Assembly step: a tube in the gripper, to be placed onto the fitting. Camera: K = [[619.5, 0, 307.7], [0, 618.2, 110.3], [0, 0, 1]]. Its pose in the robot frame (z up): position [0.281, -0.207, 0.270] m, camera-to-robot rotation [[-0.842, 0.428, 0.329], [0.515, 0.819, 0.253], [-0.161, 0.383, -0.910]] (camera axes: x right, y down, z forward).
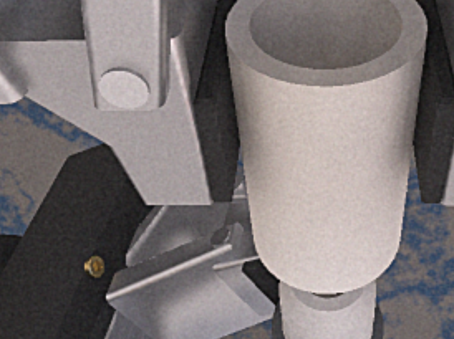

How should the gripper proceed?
It's lined up and straight, so guide it straight on.
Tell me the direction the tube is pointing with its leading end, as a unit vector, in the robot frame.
[0.52, 0.79, -0.34]
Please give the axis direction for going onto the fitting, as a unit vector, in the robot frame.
[0.52, 0.79, -0.34]
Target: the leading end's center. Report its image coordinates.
(326, 229)
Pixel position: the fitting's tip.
(327, 275)
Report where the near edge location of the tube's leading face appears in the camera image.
(326, 294)
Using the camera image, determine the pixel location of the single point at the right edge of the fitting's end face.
(366, 276)
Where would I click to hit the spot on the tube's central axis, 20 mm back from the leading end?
(326, 136)
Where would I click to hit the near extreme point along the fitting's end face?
(327, 311)
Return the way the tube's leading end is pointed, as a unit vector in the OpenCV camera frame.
[0.02, 0.74, 0.68]
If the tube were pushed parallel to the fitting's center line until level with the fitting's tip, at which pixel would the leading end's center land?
(326, 275)
